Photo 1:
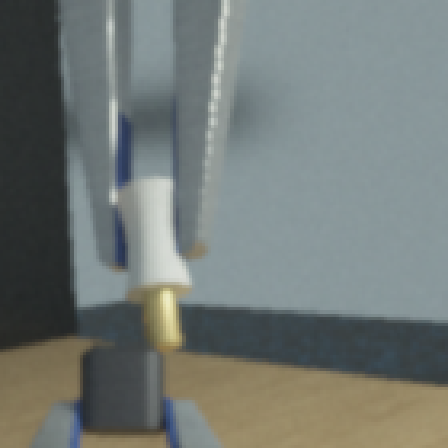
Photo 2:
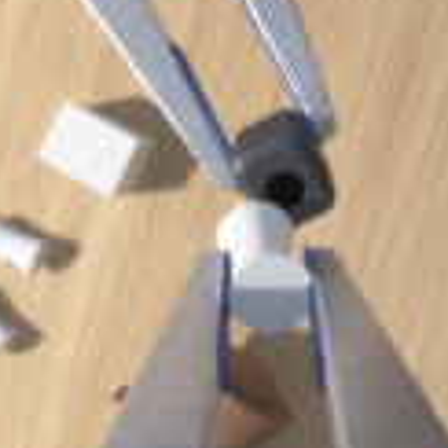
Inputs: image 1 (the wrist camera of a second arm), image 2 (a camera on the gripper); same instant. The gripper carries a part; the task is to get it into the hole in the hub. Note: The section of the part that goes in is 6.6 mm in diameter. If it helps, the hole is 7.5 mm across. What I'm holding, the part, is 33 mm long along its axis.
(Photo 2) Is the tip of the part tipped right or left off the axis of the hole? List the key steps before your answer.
Tip at x=249, y=212
30 mm back along its center line: x=269, y=285
If it were straight, that would be at x=248, y=287
The difference has a component of 20.4 px right
At about 6.37 px/mm, that's 20.4 / 6.37 = 3.2 mm
Its tail end leans asin(3.2 / 30) = 6° that way, so its tip points left
So: left

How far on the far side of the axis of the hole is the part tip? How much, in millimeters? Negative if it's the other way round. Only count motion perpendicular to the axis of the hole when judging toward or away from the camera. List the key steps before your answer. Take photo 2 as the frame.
Photo 2: tip at x=249, y=212, hole at x=285, y=190
Photo 1: tip at x=164, y=347, hole at x=124, y=351
Let g be the gap along the axis, d the offset away from photo 2's camera, and s the offset to the right in photo 2
s ≈ -7.0 mm
In photo 2 it looks 3.4 mm out along the axis: 0.38 g + 0.93 d + 0.05 s = 3.4
In photo 1 it looks 0.8 mm out along the axis: 0.98 g - 0.18 d - 0.09 s = 0.8
Solving: g = 0.9 mm, d = 3.7 mm
So: 3.7

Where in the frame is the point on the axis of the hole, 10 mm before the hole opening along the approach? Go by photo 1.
x=124, y=302

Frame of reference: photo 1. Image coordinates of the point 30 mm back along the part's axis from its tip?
x=148, y=207

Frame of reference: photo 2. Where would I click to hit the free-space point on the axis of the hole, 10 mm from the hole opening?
x=287, y=212

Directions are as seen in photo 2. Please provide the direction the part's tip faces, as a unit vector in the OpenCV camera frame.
[-0.04, -0.38, 0.92]

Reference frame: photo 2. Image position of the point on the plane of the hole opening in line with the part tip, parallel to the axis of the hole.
x=249, y=210

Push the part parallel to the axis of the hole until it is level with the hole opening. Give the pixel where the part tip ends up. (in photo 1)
x=164, y=351

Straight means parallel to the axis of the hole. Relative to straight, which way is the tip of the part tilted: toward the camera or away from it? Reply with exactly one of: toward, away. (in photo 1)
toward

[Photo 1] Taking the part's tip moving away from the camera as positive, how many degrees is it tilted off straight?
-2°
